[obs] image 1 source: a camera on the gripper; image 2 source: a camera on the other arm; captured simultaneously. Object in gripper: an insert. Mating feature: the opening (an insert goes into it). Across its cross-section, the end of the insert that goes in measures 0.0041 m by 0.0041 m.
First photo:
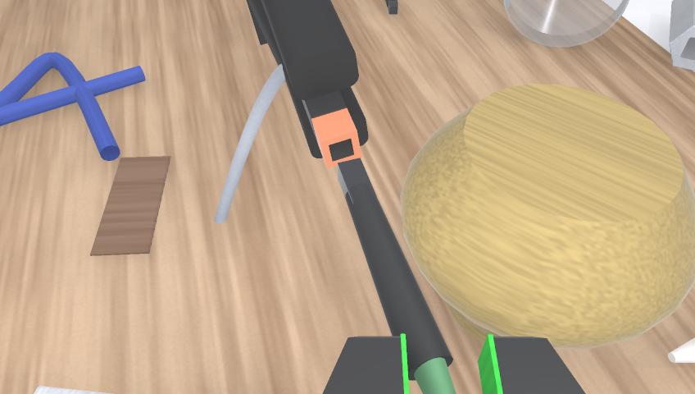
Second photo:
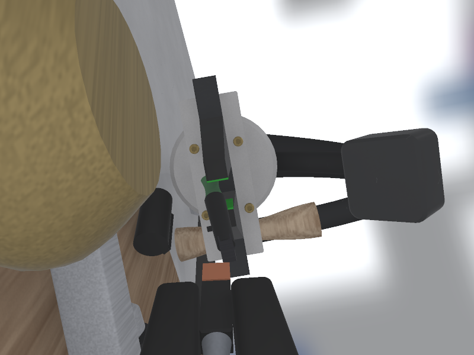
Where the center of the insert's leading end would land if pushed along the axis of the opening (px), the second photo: x=229, y=274
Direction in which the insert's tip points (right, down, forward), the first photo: [-0.30, -0.77, 0.56]
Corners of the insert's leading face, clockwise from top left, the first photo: x=337, y=162, x=360, y=157, x=359, y=172, x=337, y=177
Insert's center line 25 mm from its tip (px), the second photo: x=218, y=215
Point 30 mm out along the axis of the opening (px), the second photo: x=216, y=219

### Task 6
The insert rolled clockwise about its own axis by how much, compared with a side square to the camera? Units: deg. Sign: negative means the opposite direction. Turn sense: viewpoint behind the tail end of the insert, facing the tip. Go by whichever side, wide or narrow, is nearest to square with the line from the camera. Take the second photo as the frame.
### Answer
-2.0
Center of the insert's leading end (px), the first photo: x=348, y=167
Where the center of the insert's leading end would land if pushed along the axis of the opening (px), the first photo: x=336, y=137
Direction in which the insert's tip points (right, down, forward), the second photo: [0.15, 0.40, -0.90]

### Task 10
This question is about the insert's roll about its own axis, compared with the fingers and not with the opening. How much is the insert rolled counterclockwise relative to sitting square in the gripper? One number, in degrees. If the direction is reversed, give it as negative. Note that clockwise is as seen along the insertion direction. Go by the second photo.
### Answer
-1.8
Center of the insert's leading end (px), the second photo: x=229, y=256
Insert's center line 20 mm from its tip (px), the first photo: x=387, y=264
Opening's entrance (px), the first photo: x=341, y=150

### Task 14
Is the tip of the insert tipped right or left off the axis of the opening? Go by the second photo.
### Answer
Right

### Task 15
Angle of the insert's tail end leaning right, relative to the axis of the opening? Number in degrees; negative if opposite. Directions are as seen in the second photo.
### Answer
-6.6

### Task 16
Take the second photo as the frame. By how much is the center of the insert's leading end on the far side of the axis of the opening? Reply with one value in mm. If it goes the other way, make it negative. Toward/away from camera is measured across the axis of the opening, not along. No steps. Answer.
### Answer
0

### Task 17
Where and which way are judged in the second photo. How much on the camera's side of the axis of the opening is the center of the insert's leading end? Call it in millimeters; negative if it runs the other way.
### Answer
0
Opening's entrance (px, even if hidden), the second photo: x=216, y=273

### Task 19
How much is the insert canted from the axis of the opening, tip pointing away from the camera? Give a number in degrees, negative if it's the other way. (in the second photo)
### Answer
0.7

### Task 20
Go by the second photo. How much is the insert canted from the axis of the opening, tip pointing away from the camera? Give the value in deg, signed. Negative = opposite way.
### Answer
0.7

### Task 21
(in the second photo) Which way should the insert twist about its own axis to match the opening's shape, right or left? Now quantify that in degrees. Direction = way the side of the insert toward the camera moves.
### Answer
Right, 8.1 degrees
